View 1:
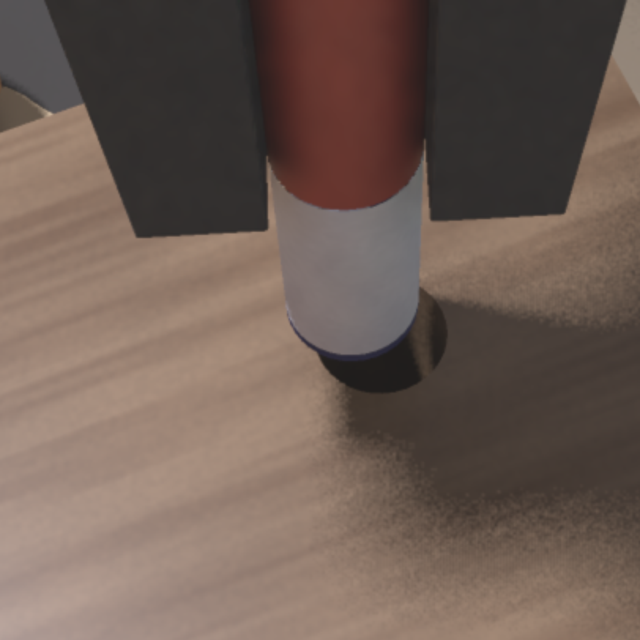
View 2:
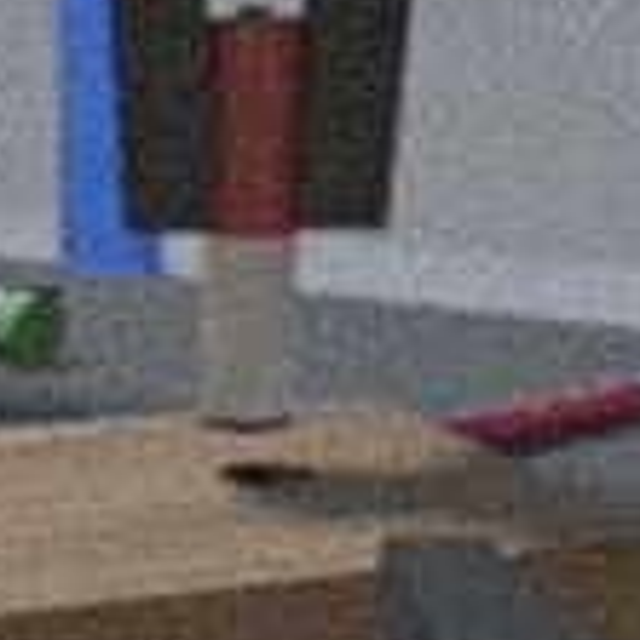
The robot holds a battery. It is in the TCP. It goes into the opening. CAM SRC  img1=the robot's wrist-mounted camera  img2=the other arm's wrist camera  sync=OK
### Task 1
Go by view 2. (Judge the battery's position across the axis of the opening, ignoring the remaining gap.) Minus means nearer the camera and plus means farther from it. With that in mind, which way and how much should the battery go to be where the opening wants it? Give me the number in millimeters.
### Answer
+1 mm

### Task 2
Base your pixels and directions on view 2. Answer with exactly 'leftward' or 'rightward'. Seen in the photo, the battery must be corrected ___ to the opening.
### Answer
rightward

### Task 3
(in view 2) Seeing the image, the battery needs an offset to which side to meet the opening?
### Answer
The right
